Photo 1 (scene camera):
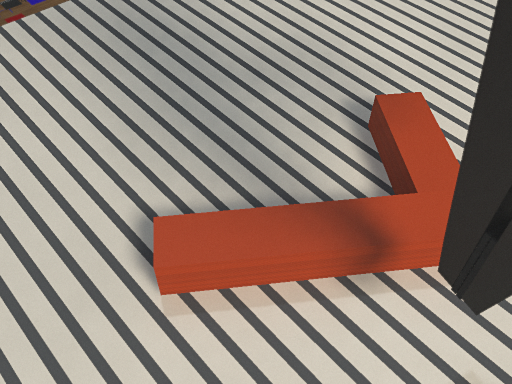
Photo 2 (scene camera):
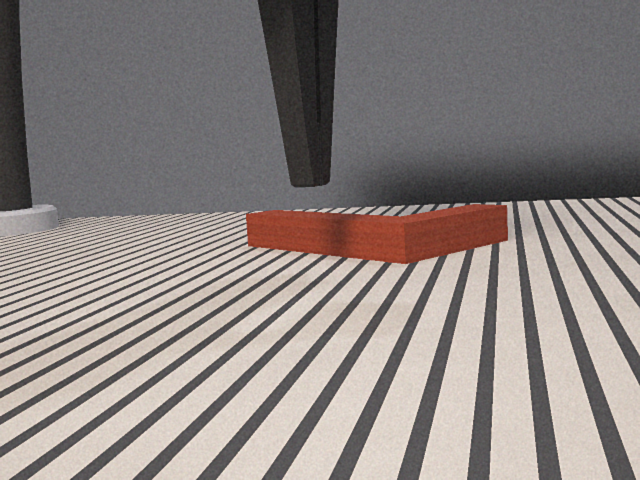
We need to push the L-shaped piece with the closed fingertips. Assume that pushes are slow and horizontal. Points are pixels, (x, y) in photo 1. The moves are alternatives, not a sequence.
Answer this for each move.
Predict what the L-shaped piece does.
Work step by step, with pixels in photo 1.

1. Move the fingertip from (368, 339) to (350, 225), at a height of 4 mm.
Center of mass: (354, 209)
Looking along the push, its line passes 1 mm left of the center of mass.
That leaves almost no lever to turn it.
Answer: It slides along with almost no turn.

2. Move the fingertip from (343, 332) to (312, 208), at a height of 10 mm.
Center of mass: (354, 209)
Looking along the push, its line passes 19 mm left of the center of mass.
Pushing on the left turns it clockwise.
Answer: It slides, and turns clockwise by about 25° (seen from above).

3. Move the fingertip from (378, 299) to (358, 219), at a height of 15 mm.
Center of mass: (354, 209)
The line of the push goes through the center of mass.
That leaves almost no lever to turn it.
Answer: It slides along with almost no turn.
